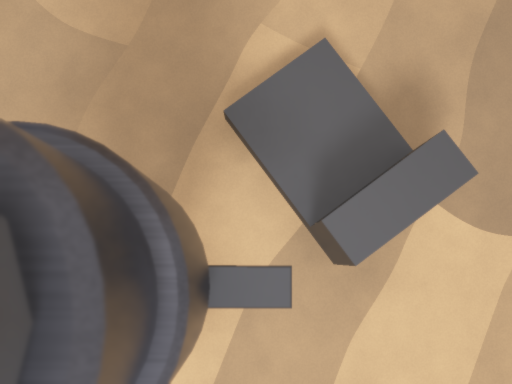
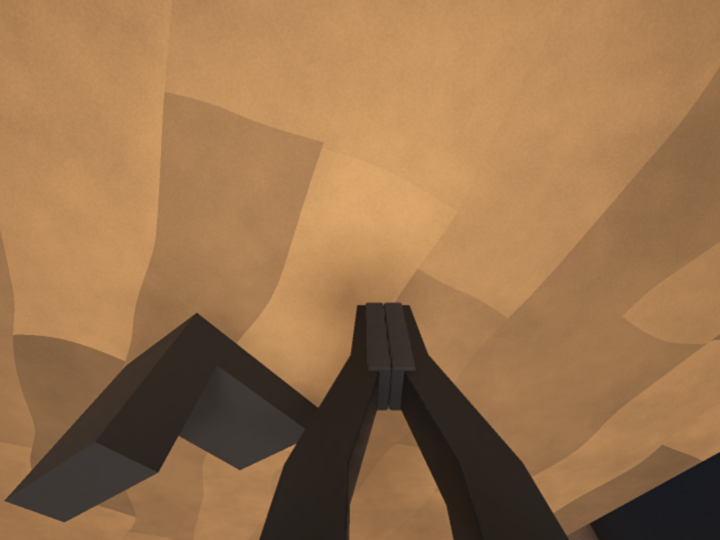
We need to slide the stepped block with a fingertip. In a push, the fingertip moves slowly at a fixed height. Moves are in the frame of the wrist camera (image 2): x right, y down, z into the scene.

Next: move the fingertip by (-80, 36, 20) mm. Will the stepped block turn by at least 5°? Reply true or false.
false
